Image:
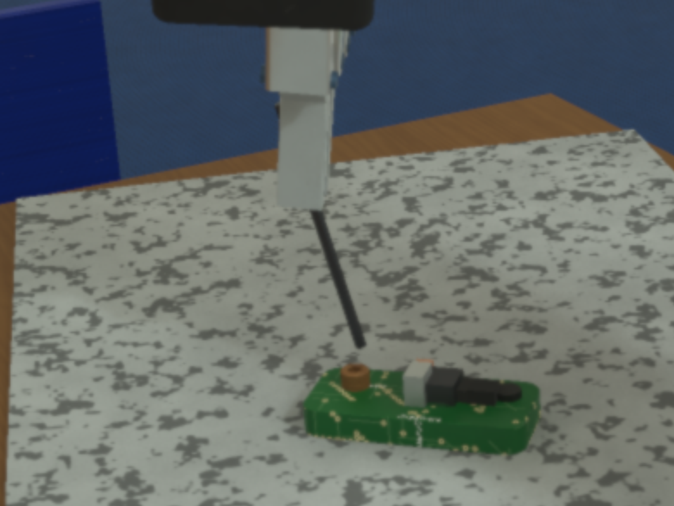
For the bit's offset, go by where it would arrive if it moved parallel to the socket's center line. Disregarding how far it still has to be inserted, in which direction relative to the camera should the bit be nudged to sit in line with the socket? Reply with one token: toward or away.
toward
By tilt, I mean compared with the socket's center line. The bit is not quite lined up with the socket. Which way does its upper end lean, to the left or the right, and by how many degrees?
To the left, 14°
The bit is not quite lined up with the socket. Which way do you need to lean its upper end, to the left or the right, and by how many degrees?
To the right, 14°
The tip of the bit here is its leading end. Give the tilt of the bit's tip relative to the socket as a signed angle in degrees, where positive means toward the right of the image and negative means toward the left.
+14°
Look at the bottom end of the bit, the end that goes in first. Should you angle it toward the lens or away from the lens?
away
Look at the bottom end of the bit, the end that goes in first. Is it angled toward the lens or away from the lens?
toward
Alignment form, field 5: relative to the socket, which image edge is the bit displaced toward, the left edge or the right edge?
Right edge
